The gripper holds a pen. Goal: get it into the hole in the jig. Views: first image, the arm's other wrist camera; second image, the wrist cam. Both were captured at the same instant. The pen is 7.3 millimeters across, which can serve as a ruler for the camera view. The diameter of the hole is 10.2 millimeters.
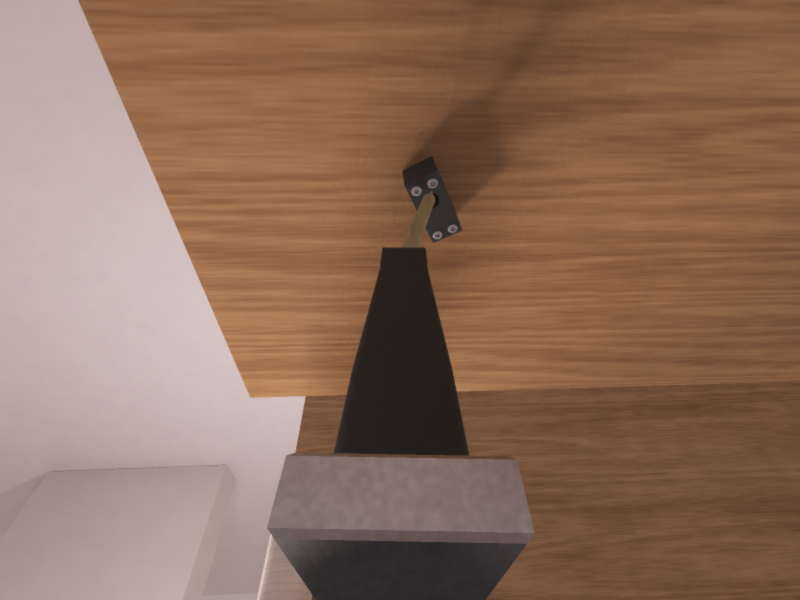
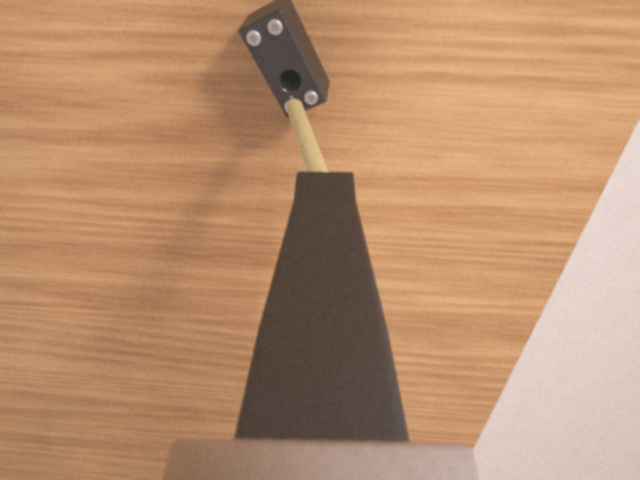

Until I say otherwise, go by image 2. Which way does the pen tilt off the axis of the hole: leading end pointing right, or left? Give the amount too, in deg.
left, 14.9°
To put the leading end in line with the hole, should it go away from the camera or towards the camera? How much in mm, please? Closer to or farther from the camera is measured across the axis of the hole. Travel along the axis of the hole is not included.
towards, 6.3 mm
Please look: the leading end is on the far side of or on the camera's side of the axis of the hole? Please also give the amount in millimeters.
far side, 6.3 mm
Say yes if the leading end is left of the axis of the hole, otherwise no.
no
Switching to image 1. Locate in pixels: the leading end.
(431, 192)
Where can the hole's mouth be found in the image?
(431, 201)
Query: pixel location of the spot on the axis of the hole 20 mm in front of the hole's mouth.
(435, 216)
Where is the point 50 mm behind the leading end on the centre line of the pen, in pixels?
(416, 232)
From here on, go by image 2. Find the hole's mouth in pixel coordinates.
(290, 81)
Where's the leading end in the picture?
(291, 97)
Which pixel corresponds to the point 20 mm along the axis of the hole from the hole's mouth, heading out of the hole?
(284, 99)
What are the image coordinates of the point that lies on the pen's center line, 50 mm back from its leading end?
(310, 150)
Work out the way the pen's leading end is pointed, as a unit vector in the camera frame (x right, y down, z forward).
[-0.19, -0.64, 0.74]
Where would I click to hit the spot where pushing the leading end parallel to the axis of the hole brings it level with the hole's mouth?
(291, 95)
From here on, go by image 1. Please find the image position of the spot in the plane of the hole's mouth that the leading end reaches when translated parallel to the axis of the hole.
(431, 190)
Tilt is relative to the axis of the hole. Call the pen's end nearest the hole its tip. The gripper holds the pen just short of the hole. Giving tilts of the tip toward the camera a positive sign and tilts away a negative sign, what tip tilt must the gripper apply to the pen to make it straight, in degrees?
+5.0°
